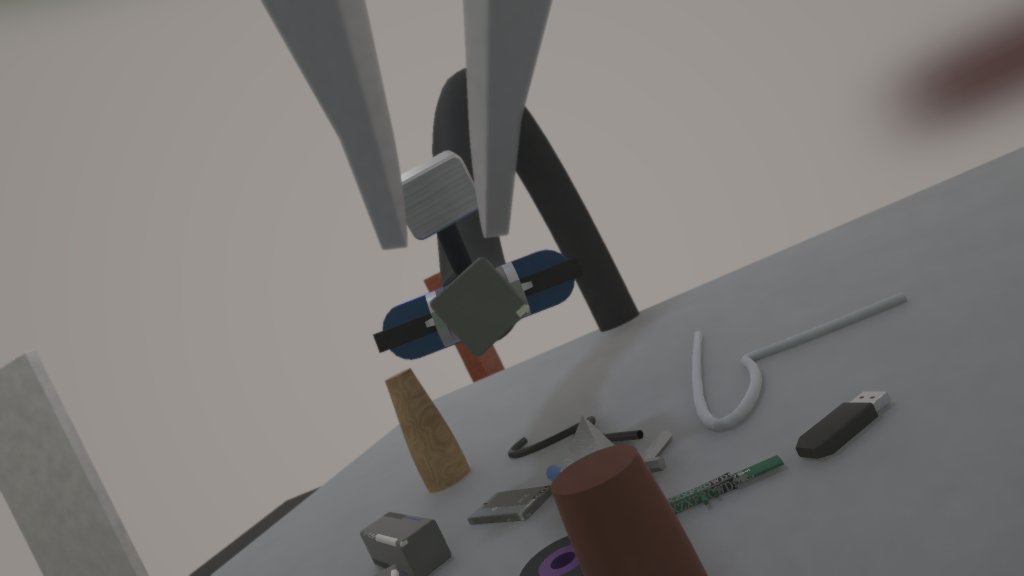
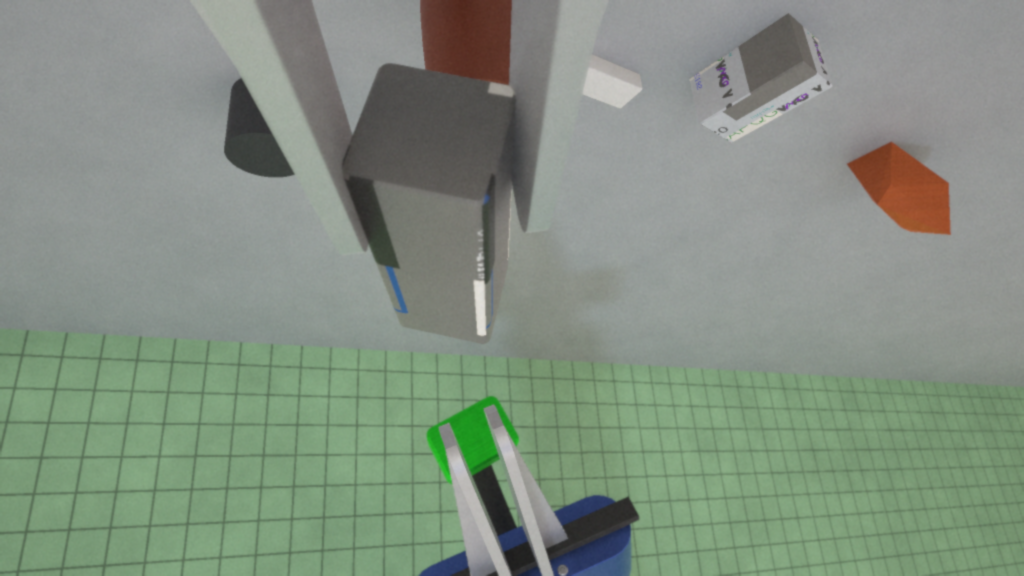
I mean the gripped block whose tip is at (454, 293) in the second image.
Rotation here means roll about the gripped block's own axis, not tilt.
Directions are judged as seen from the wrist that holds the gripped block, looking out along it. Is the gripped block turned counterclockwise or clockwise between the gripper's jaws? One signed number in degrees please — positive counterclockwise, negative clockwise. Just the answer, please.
-21
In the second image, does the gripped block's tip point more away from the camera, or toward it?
Away
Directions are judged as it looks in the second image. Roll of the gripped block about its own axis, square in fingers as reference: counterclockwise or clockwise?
Clockwise
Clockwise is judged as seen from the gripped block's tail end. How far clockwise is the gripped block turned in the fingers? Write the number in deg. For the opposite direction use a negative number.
21
